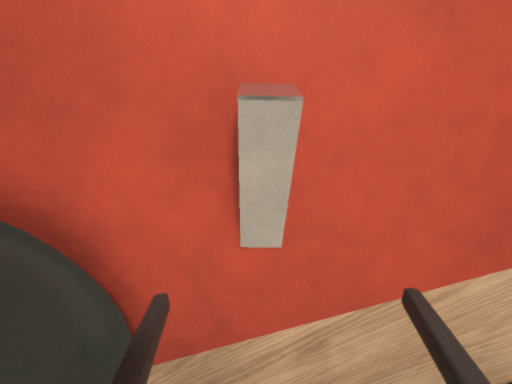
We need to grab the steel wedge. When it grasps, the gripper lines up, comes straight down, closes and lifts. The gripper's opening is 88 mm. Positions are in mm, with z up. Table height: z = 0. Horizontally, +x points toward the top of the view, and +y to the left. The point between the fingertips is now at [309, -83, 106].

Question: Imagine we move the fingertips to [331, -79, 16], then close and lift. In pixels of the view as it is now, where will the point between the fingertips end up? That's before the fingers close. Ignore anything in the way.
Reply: [265, 158]

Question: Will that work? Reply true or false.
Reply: true

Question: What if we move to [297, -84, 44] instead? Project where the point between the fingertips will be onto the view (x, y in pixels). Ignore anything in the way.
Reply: [276, 232]

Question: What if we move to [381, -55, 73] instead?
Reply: [208, 84]

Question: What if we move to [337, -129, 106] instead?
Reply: [424, 237]
